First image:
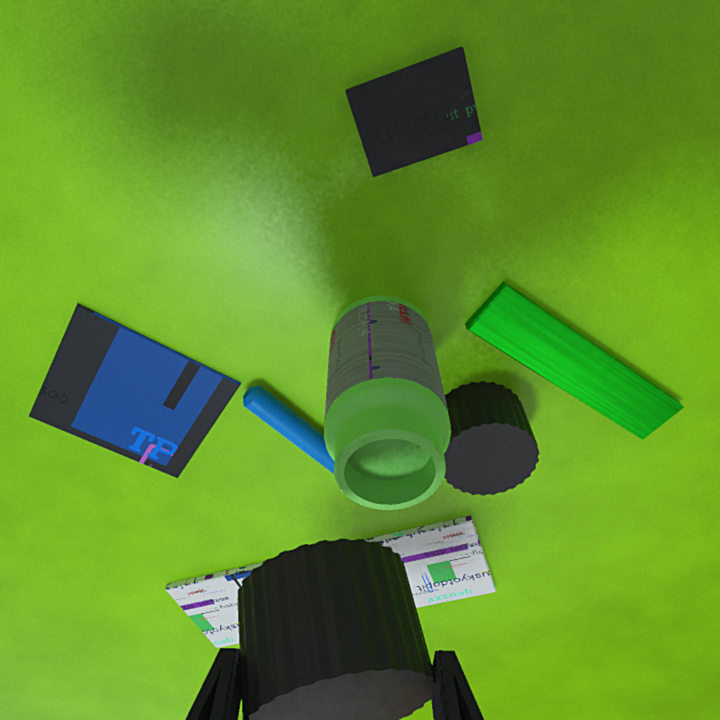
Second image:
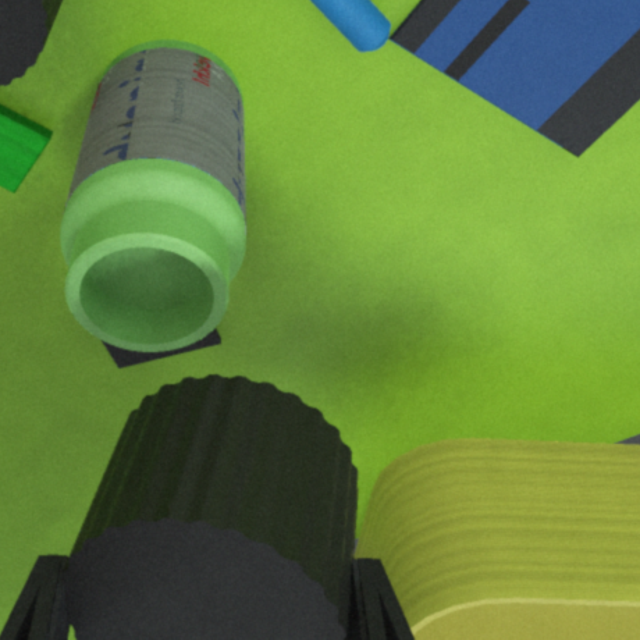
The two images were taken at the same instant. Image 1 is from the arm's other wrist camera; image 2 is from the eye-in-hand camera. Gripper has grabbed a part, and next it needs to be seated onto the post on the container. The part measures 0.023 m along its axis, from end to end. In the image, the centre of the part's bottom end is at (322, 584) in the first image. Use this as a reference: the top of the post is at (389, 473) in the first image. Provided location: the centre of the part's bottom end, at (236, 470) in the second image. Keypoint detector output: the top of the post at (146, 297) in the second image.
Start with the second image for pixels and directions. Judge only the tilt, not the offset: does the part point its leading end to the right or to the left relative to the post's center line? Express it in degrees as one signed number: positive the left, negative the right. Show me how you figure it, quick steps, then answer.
Leading end at (236, 470)
20 mm back along its center line: (205, 599)
If it were straight, that would be at (237, 616)
The difference has a component of 33.2 px to the left
At about 8.28 px/mm, that's 33.2 / 8.28 = 4.0 mm
Its tail end leans asin(4.0 / 20) = 12° that way, so its leading end points to the right
So: -12
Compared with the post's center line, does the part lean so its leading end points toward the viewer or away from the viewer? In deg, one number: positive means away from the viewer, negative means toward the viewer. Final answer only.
+8
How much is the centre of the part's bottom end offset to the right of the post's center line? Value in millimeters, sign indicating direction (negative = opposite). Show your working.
Leading end at (236, 470), post at (146, 297)
Gap along the axis ≈ 32.8 mm
Pushed straight on, it lands at (235, 302)
Its miss has a component of 89.2 px to the right
Scale that way ≈ 5.78 px/mm
Offset = 89.2 / 5.78 = 15.4 mm
So: +15.4
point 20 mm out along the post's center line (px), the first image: (394, 537)
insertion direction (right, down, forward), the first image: [-0.01, -0.56, 0.83]
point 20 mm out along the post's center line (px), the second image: (135, 391)
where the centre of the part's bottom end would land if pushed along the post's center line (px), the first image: (328, 469)
